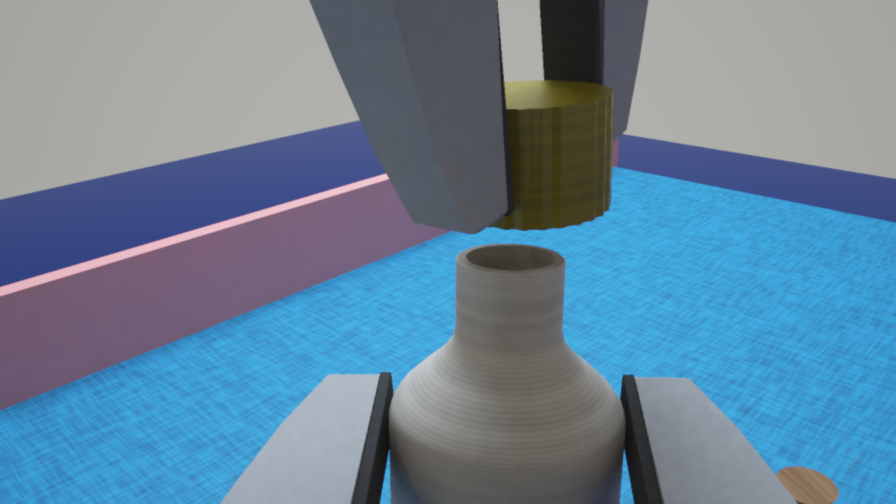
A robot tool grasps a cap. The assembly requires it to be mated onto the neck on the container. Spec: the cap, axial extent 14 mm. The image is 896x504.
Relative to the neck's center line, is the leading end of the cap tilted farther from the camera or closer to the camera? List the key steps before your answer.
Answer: Leading end at [530, 203]
10 mm back along its center line: [529, 126]
If it were straight, that would be at [533, 124]
The difference has a component of 0.9 px closer to the camera
At about 0.84 px/mm, that's 0.9 / 0.84 = 1.1 mm
Its rear end leans asin(1.1 / 10) = 6° that way, so its leading end points farther from the camera
Answer: farther

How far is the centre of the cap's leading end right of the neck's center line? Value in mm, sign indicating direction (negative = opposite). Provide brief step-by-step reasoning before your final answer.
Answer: Leading end at [530, 203], neck at [510, 257]
Gap along the axis ≈ 6.5 mm
Pushed straight on, it lands at [529, 252]
Its miss has a component of 18.2 px right
Scale that way ≈ 7.79 px/mm
Offset = 18.2 / 7.79 = 2.3 mm
Answer: 2.3

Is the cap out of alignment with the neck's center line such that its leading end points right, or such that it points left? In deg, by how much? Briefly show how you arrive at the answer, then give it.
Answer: Leading end at [530, 203]
10 mm back along its center line: [529, 126]
If it were straight, that would be at [533, 124]
The difference has a component of 4.0 px left
At about 8.12 px/mm, that's 4.0 / 8.12 = 0.5 mm
Its rear end leans asin(0.5 / 10) = 3° that way, so its leading end points right
Answer: right, 3°

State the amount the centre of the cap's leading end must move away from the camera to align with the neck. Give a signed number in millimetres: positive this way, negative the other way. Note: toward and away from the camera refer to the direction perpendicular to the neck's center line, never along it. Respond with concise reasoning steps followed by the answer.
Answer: Leading end at [530, 203], neck at [510, 257]
Gap along the axis ≈ 6.5 mm
Pushed straight on, it lands at [529, 252]
Its miss has a component of 5.3 px farther from the camera
Scale that way ≈ 2.13 px/mm
Offset = 5.3 / 2.13 = 2.5 mm
Answer: -2.5
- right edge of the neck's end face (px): [565, 259]
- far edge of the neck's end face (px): [511, 243]
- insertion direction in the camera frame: [-0.01, 0.97, 0.26]
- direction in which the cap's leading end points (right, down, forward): [0.05, 0.93, 0.36]
